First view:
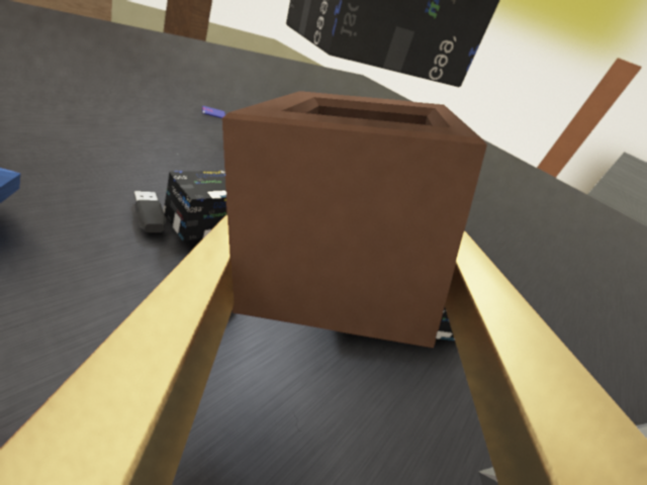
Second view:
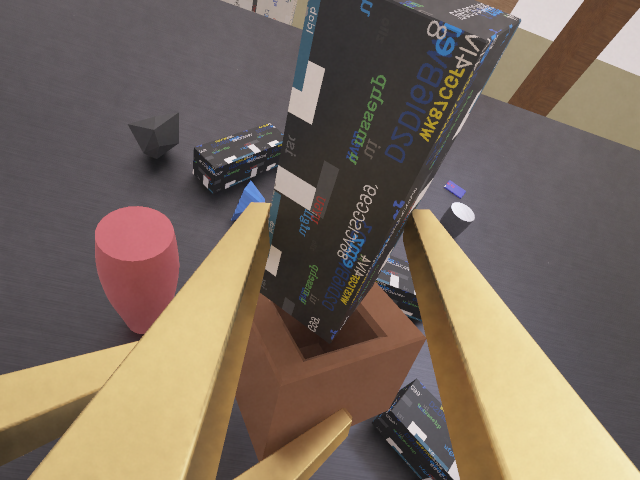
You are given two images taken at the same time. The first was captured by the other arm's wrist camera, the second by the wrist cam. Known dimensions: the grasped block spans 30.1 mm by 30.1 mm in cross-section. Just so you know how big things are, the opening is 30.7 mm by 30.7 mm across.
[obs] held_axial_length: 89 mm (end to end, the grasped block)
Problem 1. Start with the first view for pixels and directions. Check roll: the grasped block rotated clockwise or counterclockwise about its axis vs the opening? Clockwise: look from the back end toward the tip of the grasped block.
Counterclockwise

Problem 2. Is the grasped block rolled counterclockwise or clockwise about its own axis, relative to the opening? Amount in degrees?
Counterclockwise, 31°

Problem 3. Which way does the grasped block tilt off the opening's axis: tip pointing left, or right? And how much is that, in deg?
Left, 12°

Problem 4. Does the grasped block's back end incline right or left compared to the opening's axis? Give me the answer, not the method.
Right

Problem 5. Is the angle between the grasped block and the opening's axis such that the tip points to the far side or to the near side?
Far side

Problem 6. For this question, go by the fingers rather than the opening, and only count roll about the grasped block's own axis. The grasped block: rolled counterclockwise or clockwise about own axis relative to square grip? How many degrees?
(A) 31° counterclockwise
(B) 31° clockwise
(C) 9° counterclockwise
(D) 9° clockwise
B

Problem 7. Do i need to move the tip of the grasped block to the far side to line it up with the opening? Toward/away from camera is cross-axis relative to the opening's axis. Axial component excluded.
Yes

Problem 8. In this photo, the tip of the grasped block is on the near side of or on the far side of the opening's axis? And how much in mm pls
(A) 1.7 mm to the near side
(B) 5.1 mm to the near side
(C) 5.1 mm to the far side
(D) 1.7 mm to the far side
B
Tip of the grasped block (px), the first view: (367, 55)
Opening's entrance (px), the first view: (369, 109)
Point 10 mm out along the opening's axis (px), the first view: (374, 64)
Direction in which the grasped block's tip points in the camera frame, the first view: [-0.26, 0.80, 0.55]
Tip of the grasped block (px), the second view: (316, 288)
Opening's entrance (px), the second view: (324, 312)
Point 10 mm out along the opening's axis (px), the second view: (330, 292)
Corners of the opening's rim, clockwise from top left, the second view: (270, 292), (337, 280), (380, 333), (306, 355)
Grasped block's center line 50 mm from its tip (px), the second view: (360, 172)
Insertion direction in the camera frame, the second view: [-0.21, 0.83, 0.52]
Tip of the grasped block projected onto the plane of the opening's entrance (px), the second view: (310, 312)
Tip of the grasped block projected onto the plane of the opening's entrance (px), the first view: (361, 111)

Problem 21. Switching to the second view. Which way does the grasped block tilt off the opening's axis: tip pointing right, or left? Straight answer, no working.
Left

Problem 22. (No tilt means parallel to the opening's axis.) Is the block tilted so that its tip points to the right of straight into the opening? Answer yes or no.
no

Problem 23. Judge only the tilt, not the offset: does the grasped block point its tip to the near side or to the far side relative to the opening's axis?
Far side

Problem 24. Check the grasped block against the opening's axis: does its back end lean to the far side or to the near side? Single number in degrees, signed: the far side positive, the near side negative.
-13
